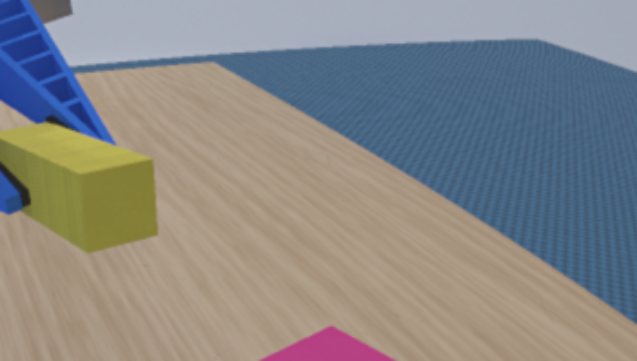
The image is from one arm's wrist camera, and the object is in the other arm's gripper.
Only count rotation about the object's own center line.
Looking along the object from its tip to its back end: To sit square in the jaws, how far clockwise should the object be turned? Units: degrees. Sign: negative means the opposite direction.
-11.0
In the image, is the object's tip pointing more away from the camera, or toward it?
toward
